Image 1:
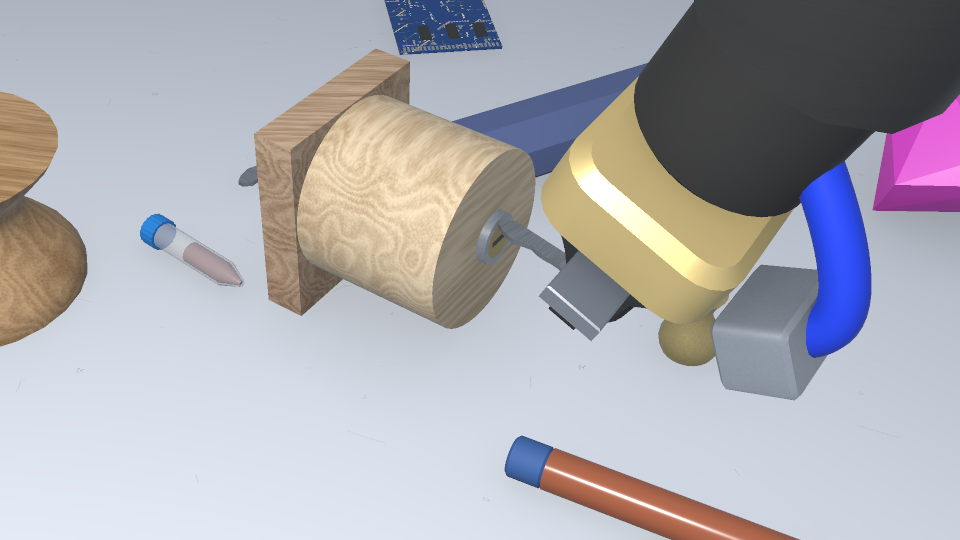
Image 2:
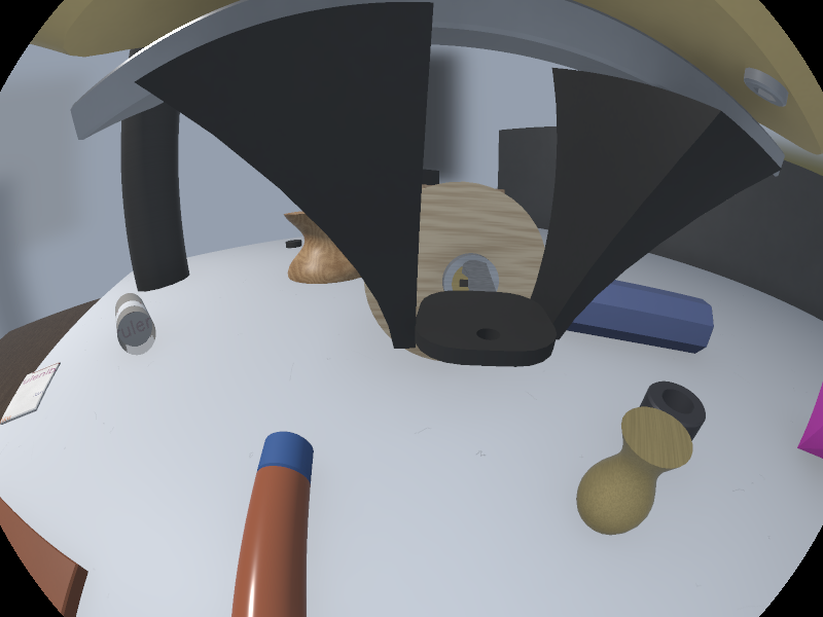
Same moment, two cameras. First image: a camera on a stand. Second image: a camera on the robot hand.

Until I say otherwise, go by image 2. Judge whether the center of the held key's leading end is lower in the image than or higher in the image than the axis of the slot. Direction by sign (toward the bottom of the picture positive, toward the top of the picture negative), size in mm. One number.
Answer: -7.1

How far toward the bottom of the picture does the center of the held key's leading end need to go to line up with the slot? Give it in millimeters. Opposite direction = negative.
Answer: 7.1

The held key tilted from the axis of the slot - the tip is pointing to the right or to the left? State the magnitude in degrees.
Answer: 10.7° right

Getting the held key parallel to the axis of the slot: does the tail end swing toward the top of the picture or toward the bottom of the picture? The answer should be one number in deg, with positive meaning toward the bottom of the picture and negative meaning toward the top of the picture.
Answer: -1.8

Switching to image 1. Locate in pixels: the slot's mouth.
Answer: x=498, y=239

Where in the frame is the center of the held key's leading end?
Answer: x=500, y=223

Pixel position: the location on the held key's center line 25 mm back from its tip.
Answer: x=556, y=259

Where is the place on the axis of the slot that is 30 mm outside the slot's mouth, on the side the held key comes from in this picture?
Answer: x=574, y=272

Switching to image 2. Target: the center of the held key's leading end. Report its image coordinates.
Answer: x=473, y=263

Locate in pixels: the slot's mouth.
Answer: x=471, y=283

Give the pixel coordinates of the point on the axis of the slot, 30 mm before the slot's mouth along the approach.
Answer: x=499, y=319

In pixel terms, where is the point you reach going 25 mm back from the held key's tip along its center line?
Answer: x=478, y=288

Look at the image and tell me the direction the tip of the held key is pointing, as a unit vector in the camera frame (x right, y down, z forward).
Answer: [0.15, -0.40, 0.90]

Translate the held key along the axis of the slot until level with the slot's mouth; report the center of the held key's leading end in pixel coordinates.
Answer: x=472, y=262

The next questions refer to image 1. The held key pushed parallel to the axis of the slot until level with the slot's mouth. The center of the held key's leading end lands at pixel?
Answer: x=499, y=223
